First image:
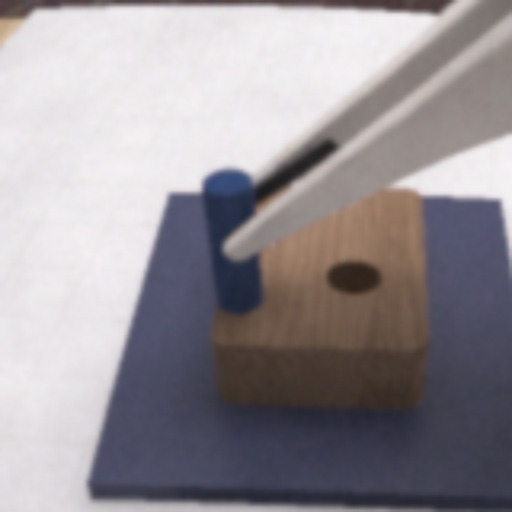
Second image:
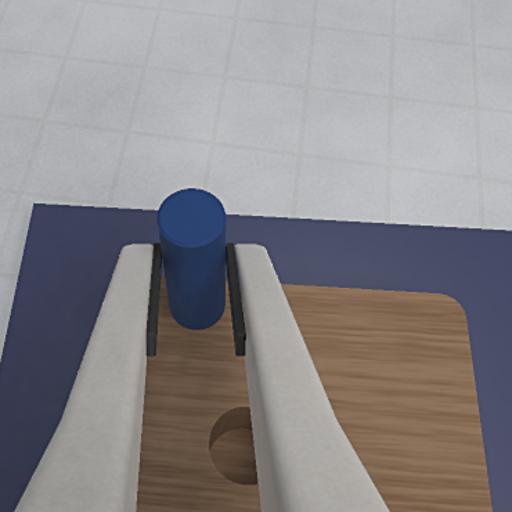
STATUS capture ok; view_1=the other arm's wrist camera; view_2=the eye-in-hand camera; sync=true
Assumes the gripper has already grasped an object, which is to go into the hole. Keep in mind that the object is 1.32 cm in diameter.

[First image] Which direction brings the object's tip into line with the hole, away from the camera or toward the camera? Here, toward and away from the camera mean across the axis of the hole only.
Away

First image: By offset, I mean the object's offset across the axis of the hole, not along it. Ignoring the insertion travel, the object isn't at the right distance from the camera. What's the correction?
Move it farther from the camera.

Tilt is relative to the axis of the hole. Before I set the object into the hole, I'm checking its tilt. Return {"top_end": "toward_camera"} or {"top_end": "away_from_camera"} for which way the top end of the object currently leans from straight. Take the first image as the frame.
{"top_end": "toward_camera"}

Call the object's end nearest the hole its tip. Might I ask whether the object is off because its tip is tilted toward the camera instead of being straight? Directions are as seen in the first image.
No
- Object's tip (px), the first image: [240, 300]
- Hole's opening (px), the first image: [353, 277]
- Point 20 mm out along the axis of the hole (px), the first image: [354, 219]
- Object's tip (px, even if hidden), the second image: [197, 304]
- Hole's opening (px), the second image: [247, 444]
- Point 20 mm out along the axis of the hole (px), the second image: [253, 419]
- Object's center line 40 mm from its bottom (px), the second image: [191, 216]
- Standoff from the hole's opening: 0.4 mm
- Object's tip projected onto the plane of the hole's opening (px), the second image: [197, 305]
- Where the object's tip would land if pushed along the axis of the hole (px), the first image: [240, 301]
